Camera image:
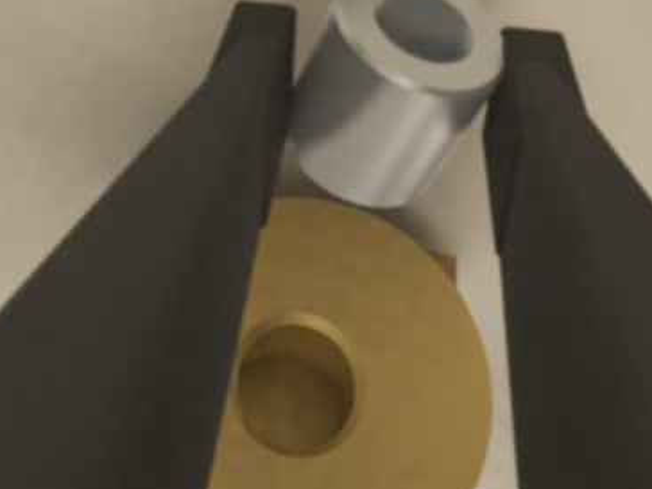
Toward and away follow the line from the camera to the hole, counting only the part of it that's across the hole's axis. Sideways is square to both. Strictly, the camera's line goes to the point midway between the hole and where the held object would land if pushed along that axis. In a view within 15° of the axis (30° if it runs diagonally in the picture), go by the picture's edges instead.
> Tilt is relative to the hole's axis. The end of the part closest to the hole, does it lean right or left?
It leans left.
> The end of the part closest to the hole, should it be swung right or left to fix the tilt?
It should be swung right.
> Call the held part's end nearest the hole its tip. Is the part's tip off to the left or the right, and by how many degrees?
The left, 4°
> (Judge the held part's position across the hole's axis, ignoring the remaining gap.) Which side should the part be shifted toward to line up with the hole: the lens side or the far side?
the lens side
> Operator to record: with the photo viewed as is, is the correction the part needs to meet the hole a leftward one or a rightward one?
Rightward
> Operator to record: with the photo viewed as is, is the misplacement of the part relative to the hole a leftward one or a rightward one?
Leftward
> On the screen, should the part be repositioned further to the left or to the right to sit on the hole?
It should be repositioned further to the right.
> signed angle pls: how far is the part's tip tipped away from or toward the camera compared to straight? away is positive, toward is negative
-10°
